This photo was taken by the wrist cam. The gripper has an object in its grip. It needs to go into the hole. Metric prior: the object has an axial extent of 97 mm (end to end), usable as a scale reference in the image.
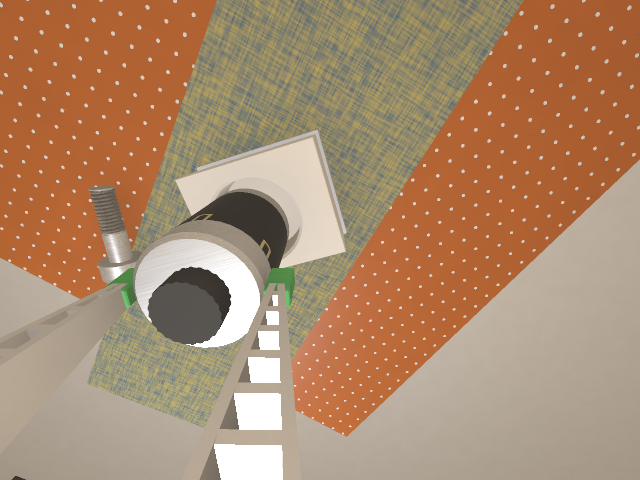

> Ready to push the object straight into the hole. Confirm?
Yes. It's lined up and straight, so slide it straight in.
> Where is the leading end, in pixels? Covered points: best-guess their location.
(249, 228)
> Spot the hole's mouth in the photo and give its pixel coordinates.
(255, 222)
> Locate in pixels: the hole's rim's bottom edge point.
(258, 263)
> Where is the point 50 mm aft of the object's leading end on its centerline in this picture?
(225, 260)
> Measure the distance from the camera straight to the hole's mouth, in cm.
21.5 cm
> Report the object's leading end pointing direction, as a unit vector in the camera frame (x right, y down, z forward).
[0.02, -0.36, 0.93]
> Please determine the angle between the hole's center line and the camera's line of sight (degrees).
22.0 degrees
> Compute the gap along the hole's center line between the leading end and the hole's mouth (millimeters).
10.2 mm
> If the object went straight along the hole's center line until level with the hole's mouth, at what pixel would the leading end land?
(252, 223)
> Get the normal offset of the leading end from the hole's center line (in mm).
1.9 mm
